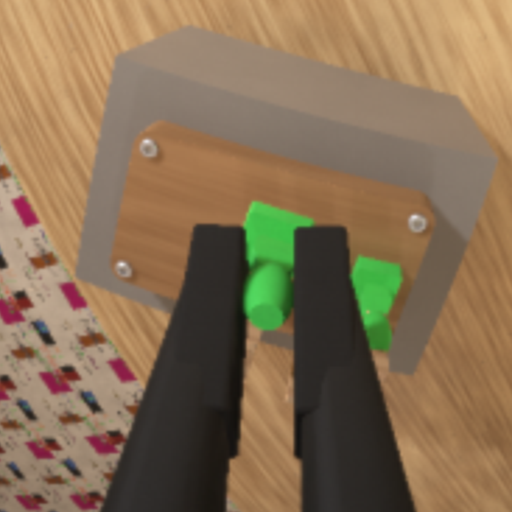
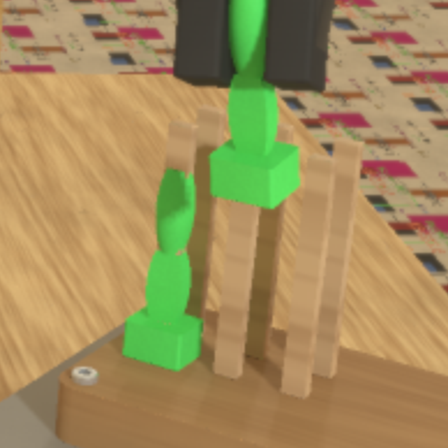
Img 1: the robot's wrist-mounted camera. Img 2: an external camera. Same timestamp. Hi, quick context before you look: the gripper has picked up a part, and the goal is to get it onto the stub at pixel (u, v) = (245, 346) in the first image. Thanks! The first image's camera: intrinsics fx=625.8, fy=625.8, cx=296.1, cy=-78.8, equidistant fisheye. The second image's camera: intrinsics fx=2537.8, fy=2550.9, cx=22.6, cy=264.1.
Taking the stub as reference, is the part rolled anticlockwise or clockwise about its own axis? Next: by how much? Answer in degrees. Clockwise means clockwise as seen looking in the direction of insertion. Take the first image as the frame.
clockwise, 3°
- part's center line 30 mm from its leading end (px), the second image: (250, 43)
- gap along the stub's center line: 2.3 mm
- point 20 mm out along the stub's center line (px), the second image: (334, 60)
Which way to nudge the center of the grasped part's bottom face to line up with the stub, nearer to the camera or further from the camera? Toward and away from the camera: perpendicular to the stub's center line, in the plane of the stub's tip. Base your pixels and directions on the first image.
further
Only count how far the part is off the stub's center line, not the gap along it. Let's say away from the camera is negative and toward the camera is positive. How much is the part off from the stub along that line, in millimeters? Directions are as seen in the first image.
+33.6 mm
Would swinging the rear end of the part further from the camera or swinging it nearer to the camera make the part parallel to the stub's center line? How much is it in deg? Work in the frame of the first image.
further, 10°
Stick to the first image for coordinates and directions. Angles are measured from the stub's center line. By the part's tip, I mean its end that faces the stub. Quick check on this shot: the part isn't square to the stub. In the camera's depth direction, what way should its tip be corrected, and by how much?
Toward the camera, 10°
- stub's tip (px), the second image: (322, 157)
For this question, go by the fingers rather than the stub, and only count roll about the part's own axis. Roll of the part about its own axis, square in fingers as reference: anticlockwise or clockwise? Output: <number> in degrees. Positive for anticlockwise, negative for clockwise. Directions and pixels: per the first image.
-18
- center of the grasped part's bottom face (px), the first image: (275, 233)
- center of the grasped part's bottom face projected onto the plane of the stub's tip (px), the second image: (254, 202)
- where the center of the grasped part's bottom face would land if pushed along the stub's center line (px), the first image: (277, 229)
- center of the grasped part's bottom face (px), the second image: (255, 191)
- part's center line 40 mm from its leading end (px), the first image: (267, 310)
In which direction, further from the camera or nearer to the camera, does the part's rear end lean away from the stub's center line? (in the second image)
nearer
